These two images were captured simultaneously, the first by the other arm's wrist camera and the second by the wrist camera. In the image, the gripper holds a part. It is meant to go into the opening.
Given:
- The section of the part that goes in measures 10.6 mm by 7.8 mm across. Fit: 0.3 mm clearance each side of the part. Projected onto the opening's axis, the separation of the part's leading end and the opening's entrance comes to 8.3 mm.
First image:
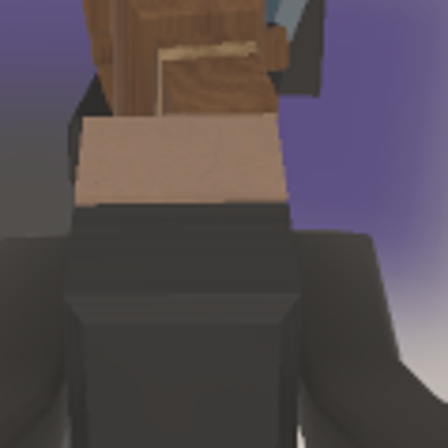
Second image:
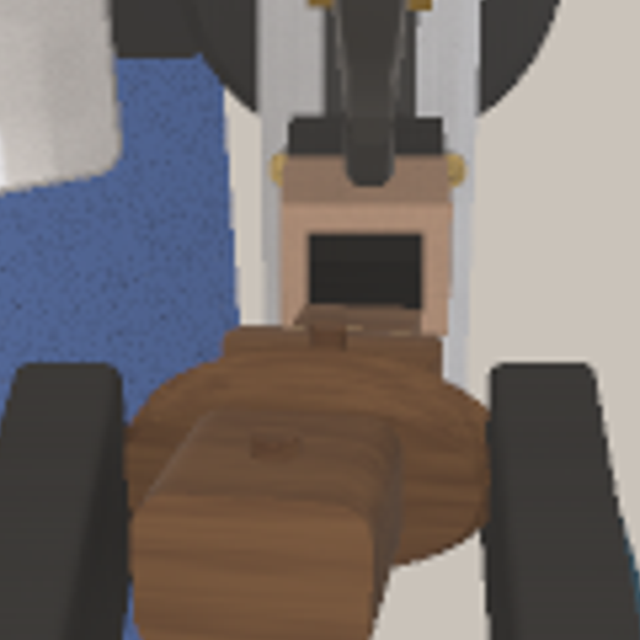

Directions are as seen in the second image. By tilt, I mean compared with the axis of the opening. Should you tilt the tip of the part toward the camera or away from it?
toward
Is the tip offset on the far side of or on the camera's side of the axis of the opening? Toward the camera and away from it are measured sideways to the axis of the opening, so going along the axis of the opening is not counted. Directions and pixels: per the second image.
Far side
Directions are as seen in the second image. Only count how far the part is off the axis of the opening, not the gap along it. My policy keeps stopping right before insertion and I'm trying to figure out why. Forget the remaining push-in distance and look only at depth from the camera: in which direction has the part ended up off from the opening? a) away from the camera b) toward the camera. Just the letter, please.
a
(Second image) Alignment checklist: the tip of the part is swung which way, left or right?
right
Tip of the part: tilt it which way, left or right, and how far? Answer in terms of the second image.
8° to the left
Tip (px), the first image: (227, 166)
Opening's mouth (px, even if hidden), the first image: (180, 216)
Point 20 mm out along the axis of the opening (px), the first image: (179, 109)
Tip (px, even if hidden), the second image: (363, 345)
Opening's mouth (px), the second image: (365, 272)
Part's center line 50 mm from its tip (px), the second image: (255, 573)
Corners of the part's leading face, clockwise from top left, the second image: (309, 304), (418, 309), (416, 386), (309, 380)
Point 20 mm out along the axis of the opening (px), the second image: (364, 369)
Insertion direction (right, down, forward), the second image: [0.00, -0.44, 0.90]
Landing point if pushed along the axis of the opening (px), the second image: (363, 306)
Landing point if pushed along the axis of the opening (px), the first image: (230, 214)
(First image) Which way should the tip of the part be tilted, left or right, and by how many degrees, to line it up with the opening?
Left, 9 degrees
